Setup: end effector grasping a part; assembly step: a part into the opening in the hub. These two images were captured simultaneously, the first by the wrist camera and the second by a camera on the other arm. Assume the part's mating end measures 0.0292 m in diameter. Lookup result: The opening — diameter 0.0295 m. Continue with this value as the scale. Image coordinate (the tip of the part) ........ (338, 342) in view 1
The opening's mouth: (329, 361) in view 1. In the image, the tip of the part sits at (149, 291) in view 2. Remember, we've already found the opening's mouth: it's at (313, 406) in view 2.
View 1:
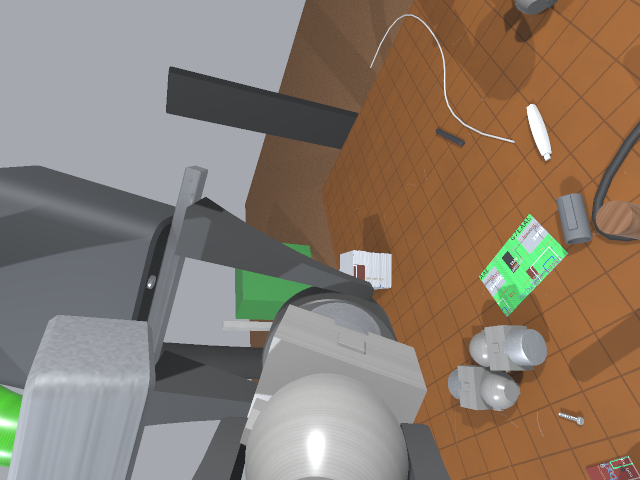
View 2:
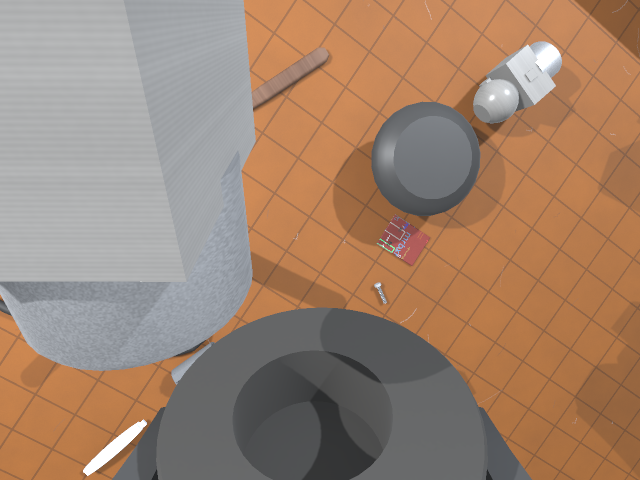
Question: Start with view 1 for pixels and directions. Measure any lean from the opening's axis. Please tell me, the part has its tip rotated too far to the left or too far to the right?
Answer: Too far to the right.

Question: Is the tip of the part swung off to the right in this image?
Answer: Yes.

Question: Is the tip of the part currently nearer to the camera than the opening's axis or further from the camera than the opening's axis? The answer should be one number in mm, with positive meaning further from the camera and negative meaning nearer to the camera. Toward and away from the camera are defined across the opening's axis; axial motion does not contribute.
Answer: -23.0

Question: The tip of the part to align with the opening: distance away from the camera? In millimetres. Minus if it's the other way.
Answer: 23.0

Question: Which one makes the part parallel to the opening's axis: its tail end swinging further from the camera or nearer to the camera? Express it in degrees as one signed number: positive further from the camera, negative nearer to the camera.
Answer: 1

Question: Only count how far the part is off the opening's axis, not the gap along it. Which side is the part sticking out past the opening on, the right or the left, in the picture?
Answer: right

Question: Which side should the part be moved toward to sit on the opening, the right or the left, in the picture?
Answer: left

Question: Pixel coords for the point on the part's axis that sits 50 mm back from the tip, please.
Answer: (326, 451)

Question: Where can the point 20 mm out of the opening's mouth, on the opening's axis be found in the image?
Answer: (329, 389)

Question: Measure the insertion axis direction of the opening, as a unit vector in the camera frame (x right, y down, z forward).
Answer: [0.03, -0.20, 0.98]

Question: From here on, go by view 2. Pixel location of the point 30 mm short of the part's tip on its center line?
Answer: (81, 59)

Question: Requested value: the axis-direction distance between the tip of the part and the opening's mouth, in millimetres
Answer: 28.9 mm

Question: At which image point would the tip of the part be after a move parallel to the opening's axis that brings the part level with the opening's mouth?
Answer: (183, 427)

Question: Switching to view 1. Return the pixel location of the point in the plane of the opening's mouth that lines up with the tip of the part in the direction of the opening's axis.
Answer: (337, 309)
